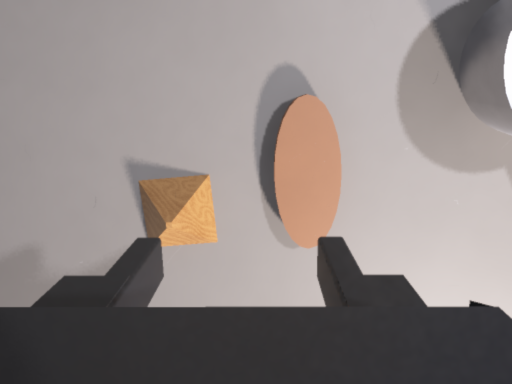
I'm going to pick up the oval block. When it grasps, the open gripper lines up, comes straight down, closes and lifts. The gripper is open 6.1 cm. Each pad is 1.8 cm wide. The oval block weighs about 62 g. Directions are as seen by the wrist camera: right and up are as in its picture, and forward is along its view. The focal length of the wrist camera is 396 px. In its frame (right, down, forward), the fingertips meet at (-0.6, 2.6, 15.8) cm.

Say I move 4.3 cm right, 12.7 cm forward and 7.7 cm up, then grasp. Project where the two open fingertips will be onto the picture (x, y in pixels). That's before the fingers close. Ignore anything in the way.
(264, 121) and (350, 120)

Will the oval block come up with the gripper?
Yes

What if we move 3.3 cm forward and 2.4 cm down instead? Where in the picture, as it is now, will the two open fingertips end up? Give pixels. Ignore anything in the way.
(179, 295) and (305, 294)

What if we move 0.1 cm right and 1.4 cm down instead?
(165, 291) and (318, 291)
